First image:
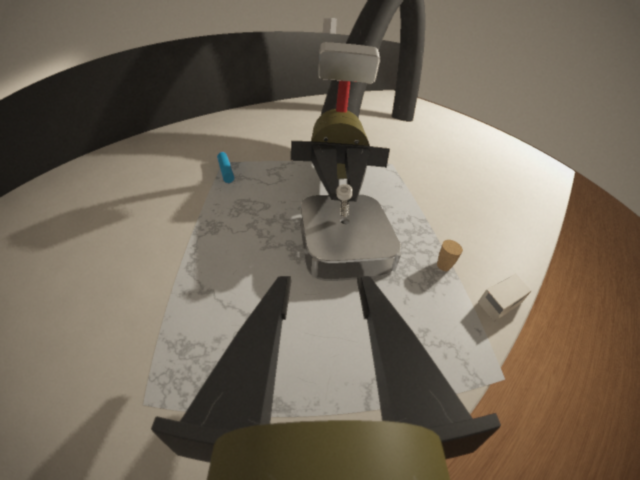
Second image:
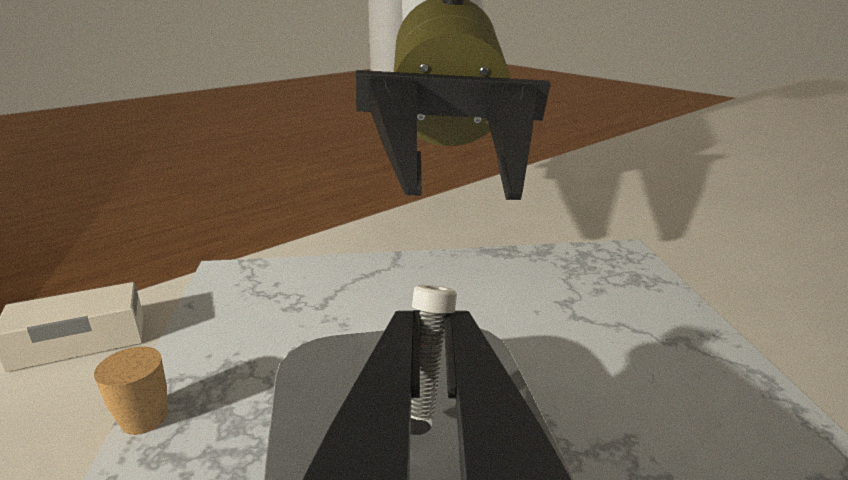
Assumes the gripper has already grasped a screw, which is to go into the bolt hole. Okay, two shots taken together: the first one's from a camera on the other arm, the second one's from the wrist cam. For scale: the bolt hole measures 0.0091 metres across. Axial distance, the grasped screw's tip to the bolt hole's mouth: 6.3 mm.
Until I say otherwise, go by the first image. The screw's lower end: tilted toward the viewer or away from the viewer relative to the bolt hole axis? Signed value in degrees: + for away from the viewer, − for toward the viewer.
24

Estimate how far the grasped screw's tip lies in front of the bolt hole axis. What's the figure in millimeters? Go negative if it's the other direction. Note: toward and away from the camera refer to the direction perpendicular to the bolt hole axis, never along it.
-3.0

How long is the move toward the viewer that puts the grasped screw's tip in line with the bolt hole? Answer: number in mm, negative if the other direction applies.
3.0
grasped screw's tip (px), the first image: (344, 213)
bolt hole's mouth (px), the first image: (345, 221)
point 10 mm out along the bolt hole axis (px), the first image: (346, 212)
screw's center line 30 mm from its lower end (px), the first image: (344, 194)
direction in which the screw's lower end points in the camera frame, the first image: [0.08, 0.43, 0.90]
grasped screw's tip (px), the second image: (420, 415)
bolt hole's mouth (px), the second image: (416, 423)
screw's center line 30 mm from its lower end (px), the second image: (433, 312)
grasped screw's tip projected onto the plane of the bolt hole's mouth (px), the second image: (420, 431)
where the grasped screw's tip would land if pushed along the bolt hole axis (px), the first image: (343, 219)
